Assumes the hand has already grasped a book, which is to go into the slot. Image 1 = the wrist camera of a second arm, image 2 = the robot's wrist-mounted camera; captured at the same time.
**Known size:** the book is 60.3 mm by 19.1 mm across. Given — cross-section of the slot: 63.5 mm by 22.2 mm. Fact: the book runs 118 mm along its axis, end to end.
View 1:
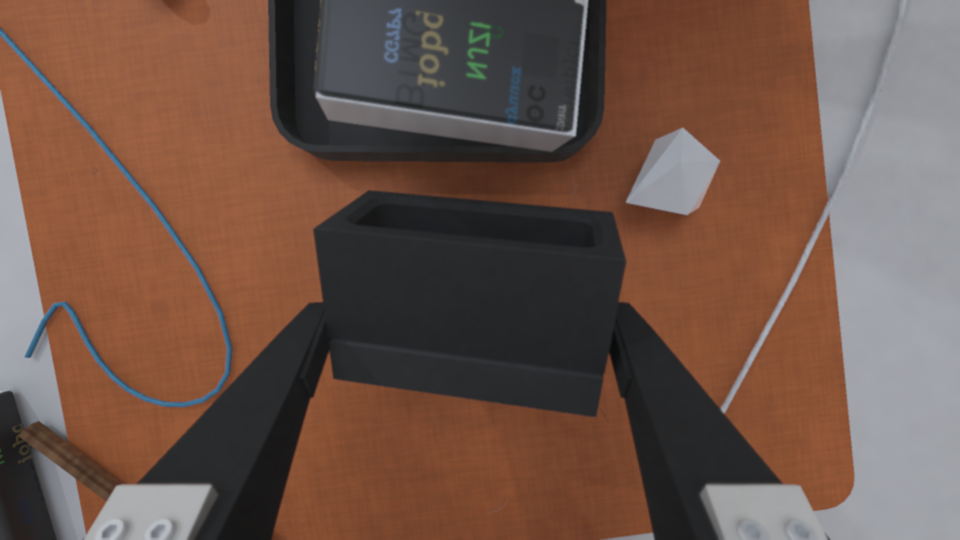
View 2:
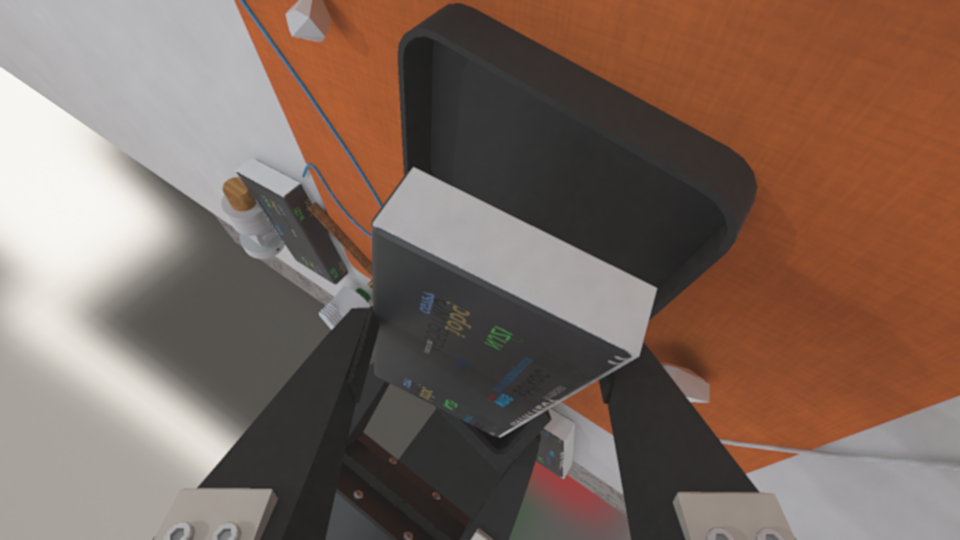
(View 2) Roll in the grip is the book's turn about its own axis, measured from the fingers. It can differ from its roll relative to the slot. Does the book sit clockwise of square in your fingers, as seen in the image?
Yes
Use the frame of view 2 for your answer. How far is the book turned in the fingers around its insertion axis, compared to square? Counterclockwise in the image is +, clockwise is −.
-23°
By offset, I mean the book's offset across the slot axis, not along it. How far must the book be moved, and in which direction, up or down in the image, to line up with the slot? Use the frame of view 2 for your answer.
3 mm down
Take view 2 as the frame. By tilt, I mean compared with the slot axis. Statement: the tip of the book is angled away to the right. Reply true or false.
false
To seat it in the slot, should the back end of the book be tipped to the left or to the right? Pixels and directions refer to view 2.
left
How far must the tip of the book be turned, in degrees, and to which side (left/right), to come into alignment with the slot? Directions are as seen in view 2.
16 degrees, right
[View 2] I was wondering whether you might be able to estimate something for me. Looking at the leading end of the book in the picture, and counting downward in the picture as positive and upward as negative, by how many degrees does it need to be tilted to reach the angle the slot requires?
-19°
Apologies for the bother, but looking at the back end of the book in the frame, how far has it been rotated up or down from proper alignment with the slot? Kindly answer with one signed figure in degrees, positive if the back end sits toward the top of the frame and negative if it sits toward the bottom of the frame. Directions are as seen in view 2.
+19°
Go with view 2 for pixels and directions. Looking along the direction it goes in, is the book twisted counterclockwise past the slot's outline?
Yes.
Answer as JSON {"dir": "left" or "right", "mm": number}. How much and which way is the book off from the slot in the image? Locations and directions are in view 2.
{"dir": "left", "mm": 7}
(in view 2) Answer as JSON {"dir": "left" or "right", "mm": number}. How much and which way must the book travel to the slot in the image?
{"dir": "right", "mm": 7}
